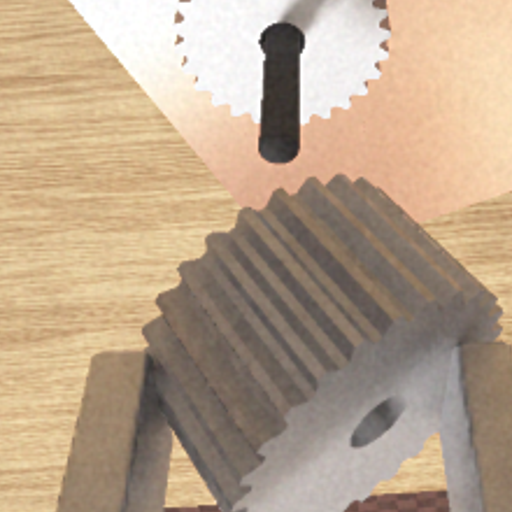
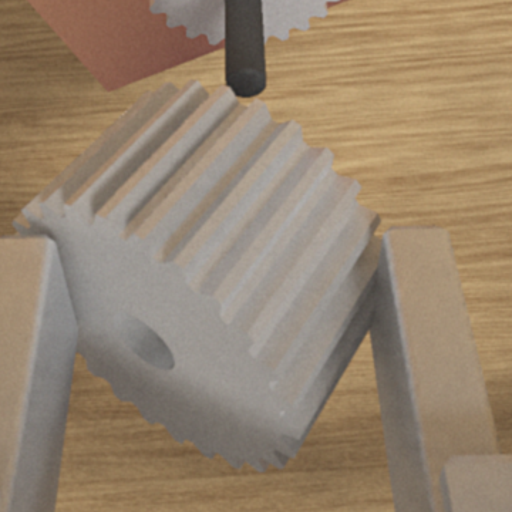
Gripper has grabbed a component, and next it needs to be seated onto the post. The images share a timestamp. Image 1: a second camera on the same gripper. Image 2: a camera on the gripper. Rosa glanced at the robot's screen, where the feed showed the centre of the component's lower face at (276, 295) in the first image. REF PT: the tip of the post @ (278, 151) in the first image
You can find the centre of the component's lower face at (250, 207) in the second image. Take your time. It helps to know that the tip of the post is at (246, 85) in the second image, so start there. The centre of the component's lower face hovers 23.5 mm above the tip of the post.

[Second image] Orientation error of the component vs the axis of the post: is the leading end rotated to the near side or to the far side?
far side

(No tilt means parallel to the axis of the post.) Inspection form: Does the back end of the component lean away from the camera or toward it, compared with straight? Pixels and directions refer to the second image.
The back end leans 3° toward the camera.

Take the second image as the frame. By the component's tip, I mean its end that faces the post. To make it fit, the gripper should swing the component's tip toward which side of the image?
Left

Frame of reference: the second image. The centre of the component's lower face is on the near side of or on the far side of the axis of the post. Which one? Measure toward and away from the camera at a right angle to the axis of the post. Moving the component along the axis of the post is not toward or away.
near side

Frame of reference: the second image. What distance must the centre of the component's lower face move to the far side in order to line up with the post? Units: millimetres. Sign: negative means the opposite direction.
3.2

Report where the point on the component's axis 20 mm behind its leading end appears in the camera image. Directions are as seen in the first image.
(375, 417)

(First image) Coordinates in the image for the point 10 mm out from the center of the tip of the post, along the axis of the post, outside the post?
(277, 200)

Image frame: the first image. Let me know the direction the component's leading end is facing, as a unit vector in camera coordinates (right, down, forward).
[-0.59, -0.55, 0.59]

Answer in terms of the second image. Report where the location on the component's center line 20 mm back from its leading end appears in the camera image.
(147, 337)

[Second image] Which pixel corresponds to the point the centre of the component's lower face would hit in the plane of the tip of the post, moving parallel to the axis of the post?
(246, 69)

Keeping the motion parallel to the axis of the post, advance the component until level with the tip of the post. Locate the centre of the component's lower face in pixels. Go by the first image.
(279, 167)

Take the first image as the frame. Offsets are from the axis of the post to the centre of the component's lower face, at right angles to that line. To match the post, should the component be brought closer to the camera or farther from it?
Closer

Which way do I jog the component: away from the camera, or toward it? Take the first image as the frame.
toward
